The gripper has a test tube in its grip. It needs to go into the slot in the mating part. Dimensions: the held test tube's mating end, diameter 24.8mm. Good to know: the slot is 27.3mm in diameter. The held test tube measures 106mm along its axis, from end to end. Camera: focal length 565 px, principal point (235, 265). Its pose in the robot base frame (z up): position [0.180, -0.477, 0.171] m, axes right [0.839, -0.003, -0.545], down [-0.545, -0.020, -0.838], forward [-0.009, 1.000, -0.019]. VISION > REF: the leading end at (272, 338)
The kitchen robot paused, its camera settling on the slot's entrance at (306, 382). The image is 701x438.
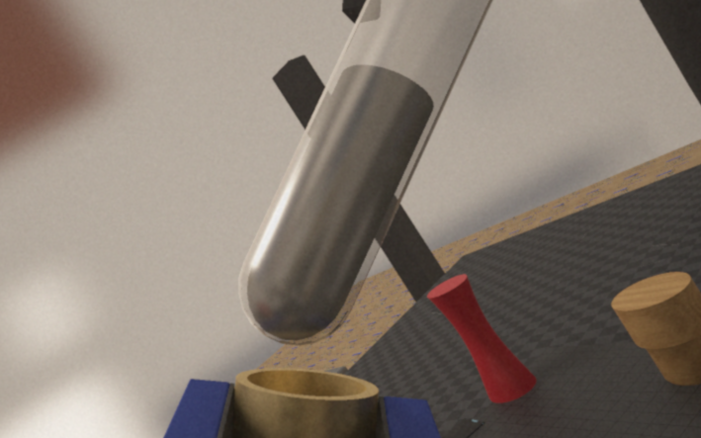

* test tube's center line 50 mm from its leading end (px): (370, 127)
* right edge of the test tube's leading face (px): (283, 343)
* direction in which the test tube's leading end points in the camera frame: [-0.42, 0.90, -0.05]
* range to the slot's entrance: 13.4 cm
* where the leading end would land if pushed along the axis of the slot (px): (269, 390)

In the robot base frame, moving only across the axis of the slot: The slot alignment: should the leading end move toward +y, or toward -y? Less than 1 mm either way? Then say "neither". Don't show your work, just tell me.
+y

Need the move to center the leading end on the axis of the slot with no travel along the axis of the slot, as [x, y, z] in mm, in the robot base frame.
[7.3, 11.0, -5.6]

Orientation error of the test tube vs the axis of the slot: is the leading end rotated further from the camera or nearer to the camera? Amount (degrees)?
nearer, 6 deg

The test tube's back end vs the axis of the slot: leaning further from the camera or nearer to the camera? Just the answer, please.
further

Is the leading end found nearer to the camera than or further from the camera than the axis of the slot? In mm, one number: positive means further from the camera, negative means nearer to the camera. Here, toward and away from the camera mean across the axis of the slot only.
-12.0

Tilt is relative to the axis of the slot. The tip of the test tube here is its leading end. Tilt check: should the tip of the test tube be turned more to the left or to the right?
right

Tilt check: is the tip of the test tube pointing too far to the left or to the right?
left

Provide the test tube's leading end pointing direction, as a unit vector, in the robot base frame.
[-0.85, -0.06, -0.53]
